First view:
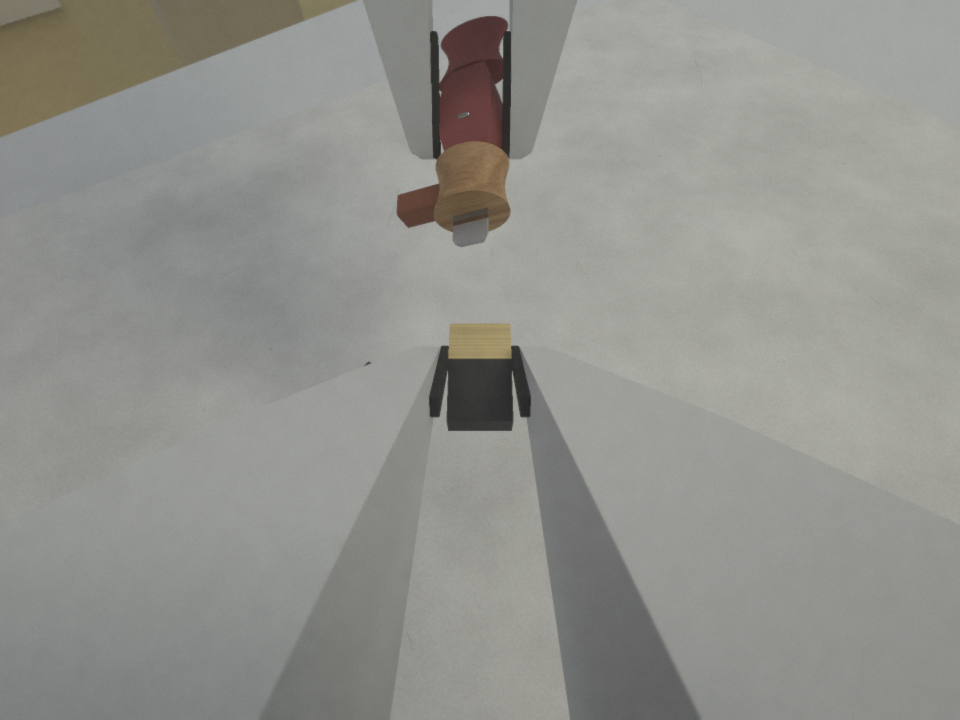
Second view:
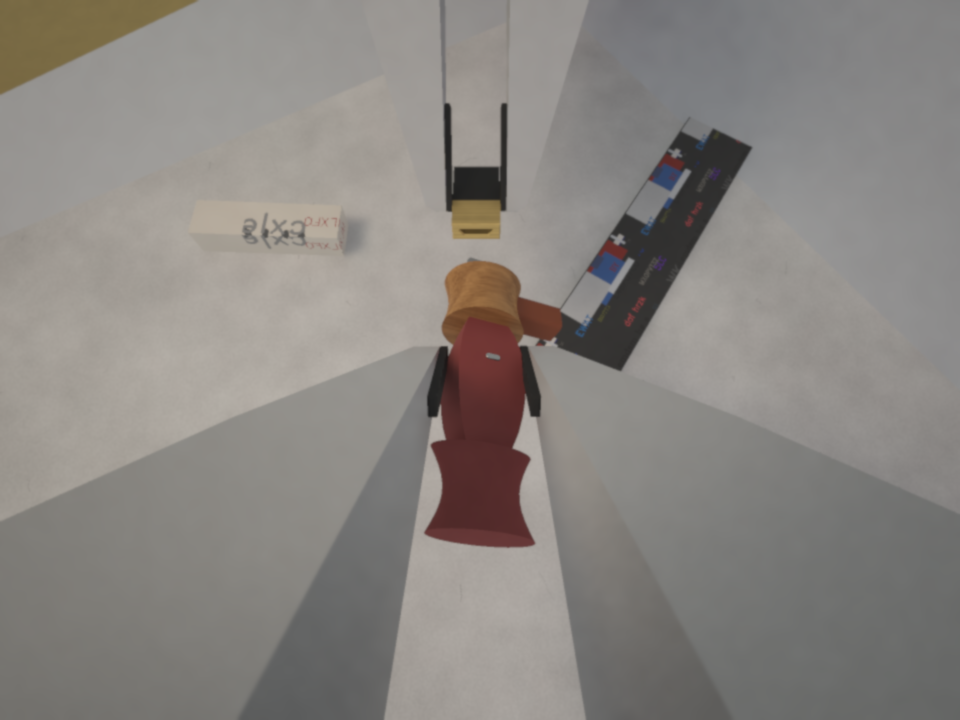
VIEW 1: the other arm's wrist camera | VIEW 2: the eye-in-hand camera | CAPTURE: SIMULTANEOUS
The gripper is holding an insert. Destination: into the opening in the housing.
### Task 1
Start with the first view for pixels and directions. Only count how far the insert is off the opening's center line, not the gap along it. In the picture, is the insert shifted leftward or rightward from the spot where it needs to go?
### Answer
It's shifted leftward.

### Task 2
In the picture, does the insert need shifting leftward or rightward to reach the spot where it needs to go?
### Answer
It needs shifting rightward.

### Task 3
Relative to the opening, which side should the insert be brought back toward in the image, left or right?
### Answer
Right

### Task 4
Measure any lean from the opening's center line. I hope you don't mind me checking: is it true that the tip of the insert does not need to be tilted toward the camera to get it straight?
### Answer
No

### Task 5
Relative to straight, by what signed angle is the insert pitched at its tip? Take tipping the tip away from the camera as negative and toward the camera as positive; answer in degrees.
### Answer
-6.9°

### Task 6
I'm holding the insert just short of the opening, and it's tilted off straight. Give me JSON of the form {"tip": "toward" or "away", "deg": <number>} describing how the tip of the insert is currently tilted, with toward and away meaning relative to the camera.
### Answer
{"tip": "away", "deg": 6.9}

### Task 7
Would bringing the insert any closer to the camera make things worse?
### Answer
Yes

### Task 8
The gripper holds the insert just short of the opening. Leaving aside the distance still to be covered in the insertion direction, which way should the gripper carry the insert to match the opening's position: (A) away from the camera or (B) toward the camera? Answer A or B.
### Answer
A
